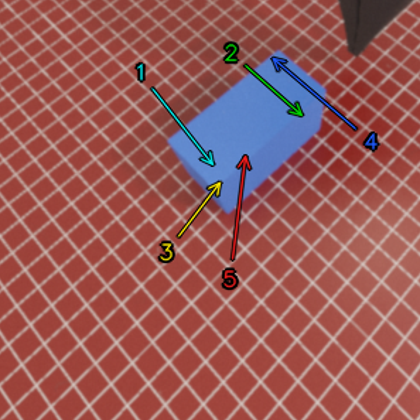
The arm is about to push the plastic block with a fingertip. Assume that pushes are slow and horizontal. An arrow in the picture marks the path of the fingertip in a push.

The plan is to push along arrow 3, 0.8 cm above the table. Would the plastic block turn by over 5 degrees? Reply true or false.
false
